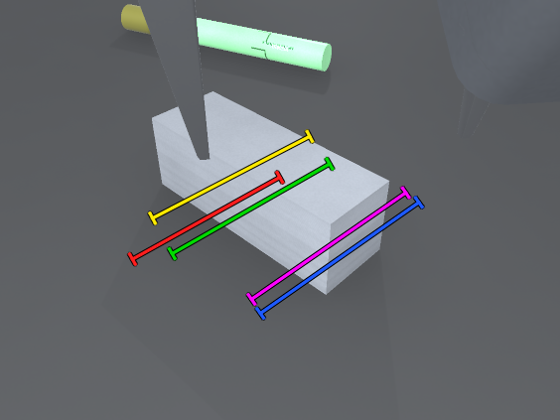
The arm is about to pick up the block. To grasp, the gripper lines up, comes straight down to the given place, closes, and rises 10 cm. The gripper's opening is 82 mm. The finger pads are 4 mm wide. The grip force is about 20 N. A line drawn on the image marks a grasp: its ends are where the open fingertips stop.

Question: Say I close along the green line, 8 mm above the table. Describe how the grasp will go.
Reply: It's held firmly, and lifts cleanly.
